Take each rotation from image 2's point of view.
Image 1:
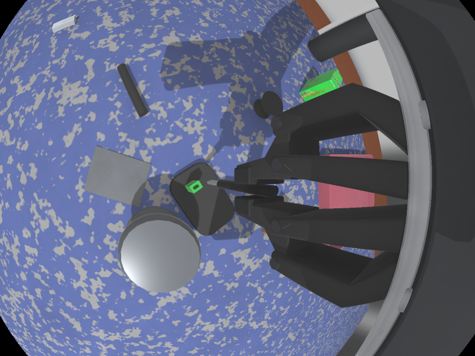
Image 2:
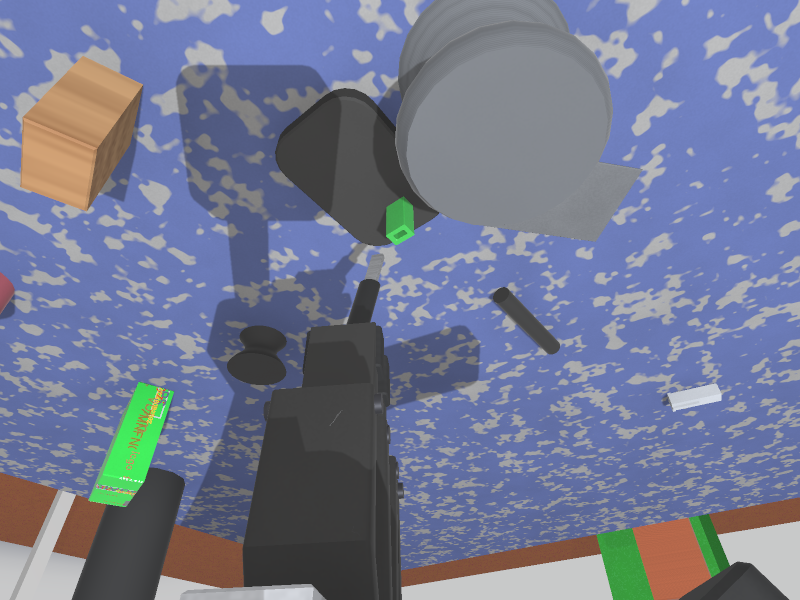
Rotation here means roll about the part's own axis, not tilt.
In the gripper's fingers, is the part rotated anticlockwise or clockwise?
anticlockwise

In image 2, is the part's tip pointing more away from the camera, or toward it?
away
